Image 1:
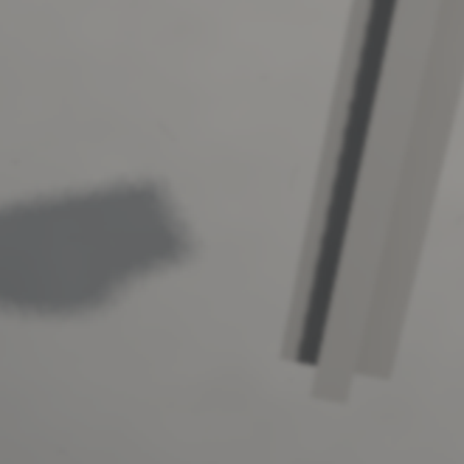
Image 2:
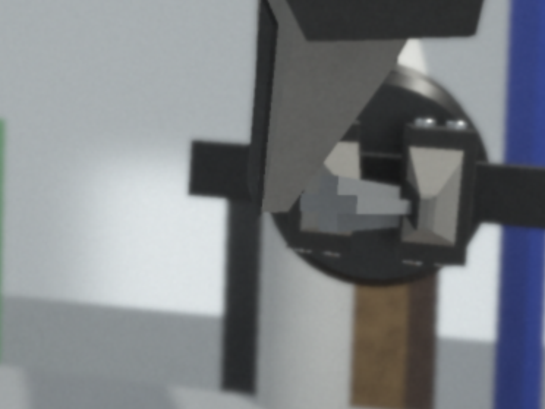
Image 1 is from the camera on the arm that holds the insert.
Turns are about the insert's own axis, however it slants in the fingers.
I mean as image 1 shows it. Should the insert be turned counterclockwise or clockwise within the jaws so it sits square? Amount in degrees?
3° counterclockwise
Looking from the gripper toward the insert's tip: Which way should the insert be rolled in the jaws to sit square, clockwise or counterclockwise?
counterclockwise
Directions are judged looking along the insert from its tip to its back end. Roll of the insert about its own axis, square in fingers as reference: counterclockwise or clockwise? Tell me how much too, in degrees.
3° counterclockwise
